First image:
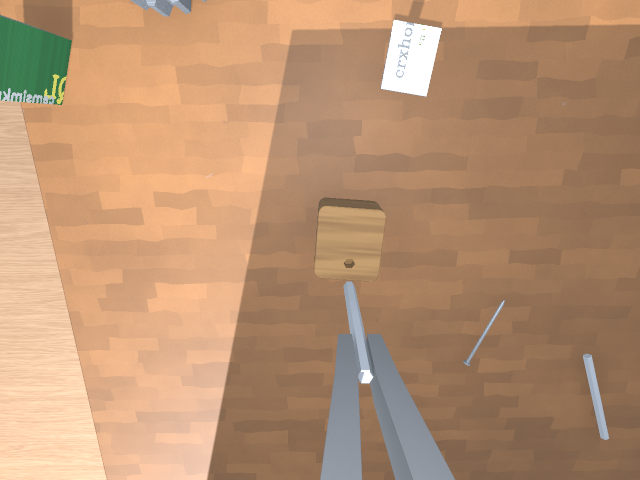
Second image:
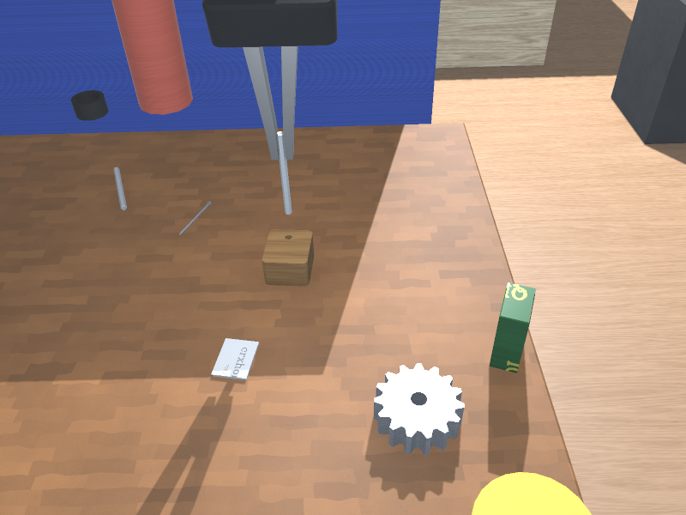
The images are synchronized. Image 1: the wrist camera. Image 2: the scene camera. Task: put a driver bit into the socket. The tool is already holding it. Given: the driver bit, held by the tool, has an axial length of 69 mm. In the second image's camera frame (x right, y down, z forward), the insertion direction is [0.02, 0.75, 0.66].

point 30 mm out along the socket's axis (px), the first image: [354, 287]
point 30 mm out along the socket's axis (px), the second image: [284, 205]
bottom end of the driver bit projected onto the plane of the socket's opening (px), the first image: [346, 269]
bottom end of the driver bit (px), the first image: [349, 285]
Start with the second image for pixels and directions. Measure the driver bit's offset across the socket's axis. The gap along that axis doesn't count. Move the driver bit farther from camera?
No
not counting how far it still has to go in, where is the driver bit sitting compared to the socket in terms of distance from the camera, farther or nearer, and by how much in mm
farther, 3.1 mm
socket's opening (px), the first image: [349, 263]
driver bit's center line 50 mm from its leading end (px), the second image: [282, 156]
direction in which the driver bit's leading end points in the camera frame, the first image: [0.00, -0.29, 0.96]
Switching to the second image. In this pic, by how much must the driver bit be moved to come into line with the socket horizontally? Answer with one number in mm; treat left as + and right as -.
+2.1 mm
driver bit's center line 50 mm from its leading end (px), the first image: [359, 343]
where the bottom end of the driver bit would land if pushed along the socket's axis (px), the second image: [290, 234]
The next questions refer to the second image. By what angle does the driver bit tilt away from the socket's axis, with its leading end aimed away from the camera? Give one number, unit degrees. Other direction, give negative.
0
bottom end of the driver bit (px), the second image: [288, 212]
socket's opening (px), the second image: [288, 236]
